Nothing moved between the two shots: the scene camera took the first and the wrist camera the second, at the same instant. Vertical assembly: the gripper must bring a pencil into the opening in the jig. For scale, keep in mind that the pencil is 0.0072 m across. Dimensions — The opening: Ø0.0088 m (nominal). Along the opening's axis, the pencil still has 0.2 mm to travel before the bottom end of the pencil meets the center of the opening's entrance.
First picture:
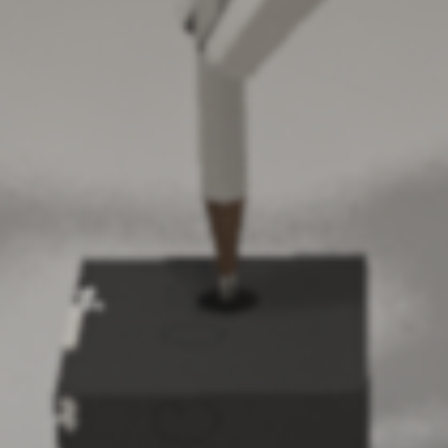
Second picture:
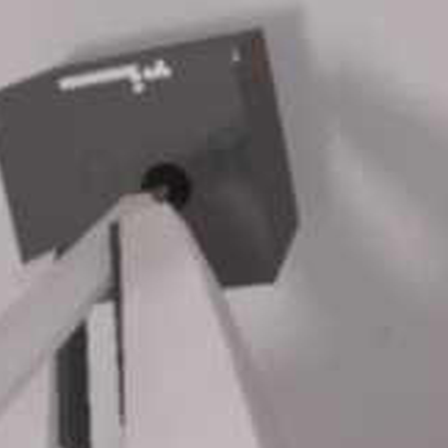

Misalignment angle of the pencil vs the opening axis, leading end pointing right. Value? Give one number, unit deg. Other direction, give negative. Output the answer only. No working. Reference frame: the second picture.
0
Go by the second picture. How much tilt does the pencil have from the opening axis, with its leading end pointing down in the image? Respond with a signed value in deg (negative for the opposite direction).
0
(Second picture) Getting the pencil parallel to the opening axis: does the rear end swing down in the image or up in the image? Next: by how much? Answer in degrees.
0°
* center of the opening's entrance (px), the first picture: [227, 300]
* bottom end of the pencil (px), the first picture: [228, 300]
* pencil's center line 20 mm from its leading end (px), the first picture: [223, 161]
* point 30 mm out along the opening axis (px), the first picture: [219, 90]
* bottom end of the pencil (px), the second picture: [164, 188]
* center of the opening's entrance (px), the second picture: [166, 188]
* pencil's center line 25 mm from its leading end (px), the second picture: [124, 231]
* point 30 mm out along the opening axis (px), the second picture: [117, 239]
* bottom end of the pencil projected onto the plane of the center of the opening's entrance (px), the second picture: [165, 188]
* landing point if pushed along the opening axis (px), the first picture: [228, 301]
